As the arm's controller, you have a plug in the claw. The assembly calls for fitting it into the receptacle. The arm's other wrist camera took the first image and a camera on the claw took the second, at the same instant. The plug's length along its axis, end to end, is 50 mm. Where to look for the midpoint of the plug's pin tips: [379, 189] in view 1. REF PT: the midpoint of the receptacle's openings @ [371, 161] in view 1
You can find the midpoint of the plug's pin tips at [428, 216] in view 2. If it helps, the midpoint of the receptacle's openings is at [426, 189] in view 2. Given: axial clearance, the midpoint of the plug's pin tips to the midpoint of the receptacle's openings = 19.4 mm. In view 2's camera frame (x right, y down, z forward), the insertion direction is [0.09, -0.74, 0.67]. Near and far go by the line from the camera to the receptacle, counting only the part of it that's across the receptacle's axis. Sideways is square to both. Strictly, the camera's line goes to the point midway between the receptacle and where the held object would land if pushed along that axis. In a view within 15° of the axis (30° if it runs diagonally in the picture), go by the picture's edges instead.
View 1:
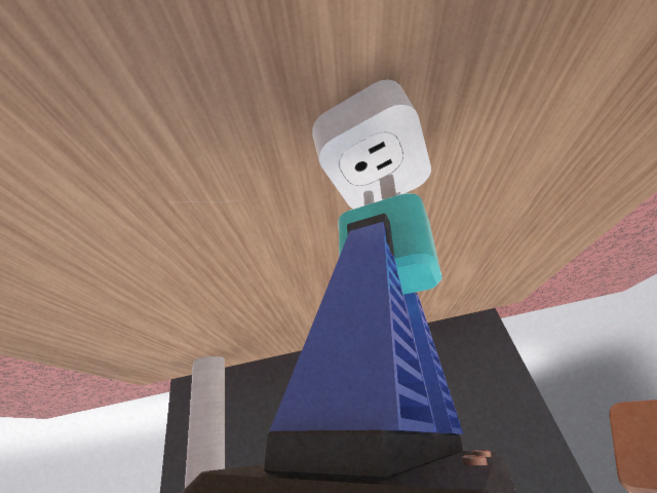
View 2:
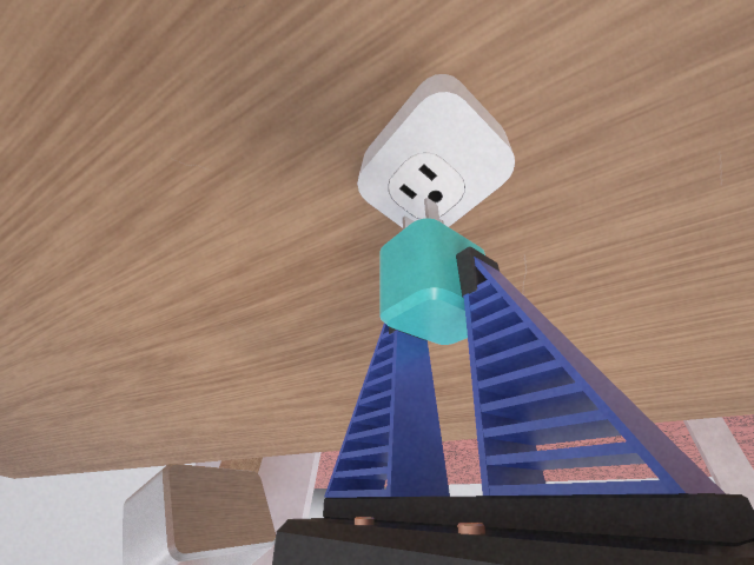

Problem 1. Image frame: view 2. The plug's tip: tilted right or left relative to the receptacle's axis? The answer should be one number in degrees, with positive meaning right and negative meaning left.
-4
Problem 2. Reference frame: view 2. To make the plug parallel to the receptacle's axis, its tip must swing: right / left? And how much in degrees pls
Right, 4 deg
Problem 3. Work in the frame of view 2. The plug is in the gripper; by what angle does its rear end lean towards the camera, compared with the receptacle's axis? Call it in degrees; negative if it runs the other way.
-10
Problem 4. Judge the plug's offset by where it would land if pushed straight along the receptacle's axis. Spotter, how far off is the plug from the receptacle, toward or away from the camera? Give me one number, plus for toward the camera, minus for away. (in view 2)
-0.9 mm
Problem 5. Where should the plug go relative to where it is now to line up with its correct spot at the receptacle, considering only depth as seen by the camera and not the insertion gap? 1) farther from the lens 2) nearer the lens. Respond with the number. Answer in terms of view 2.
2
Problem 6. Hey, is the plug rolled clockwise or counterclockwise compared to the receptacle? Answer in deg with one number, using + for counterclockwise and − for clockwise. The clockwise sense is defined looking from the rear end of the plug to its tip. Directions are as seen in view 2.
0
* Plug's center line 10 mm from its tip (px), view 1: [381, 205]
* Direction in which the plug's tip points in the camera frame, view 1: [0.00, -0.84, 0.54]
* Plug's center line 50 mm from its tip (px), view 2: [440, 324]
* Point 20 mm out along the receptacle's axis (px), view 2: [426, 215]
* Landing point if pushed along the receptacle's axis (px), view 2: [428, 190]
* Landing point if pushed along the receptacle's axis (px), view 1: [369, 162]
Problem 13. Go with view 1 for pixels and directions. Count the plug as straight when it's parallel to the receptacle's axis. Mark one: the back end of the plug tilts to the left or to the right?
left
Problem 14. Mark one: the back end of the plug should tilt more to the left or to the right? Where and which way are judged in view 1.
right
